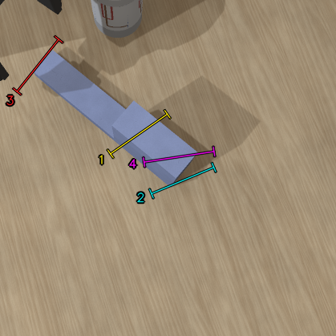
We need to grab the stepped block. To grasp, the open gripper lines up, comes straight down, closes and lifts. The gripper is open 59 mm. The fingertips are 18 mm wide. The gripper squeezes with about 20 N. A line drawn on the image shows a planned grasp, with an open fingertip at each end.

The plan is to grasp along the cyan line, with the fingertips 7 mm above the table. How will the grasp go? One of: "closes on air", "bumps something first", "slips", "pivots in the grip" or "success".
slips
